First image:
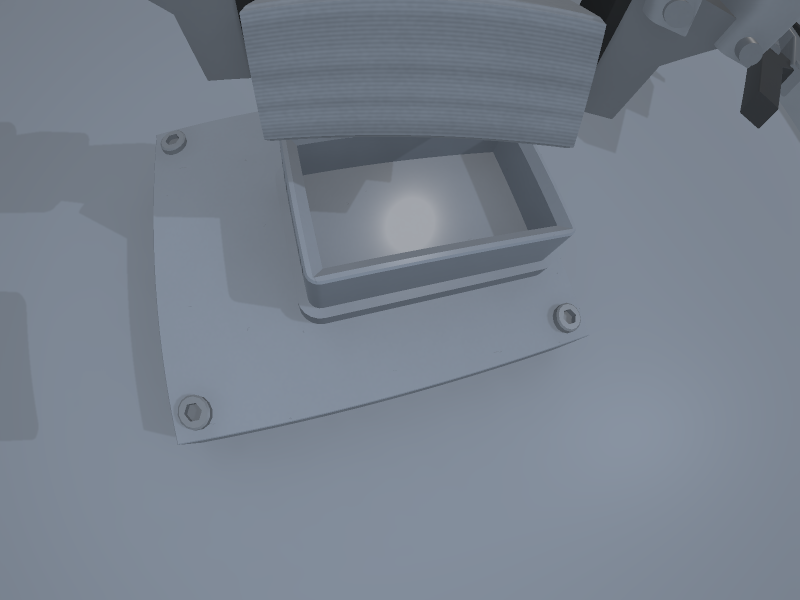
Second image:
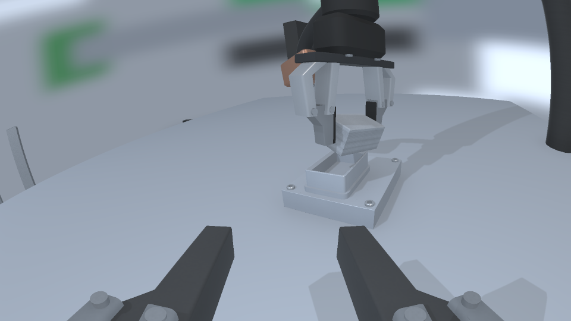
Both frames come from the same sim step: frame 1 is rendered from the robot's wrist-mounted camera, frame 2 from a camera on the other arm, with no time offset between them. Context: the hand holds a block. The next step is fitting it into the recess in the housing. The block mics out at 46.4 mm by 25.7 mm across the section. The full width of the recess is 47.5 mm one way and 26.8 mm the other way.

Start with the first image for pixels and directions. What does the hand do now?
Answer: Swing the block's top 14° right and 16° towards the camera, pivoting on its lower end. Roll it 19° counterclockwise, as seen from its top. Shift the block 6.8 mm right and 4.4 mm towards the camera. Then push it straight in.
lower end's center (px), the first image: (419, 103)
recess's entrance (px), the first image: (433, 176)
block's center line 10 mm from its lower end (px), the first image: (421, 49)
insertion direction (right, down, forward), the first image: [-0.17, 0.31, 0.94]
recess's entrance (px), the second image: (338, 159)
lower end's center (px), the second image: (348, 144)
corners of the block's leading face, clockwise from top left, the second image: (318, 140), (354, 135), (375, 148), (340, 156)
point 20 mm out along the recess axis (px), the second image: (337, 135)
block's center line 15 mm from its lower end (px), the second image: (354, 127)
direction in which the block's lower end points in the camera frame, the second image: [-0.20, 0.84, 0.50]
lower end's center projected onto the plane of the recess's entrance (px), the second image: (348, 159)
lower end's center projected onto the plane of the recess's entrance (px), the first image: (406, 148)
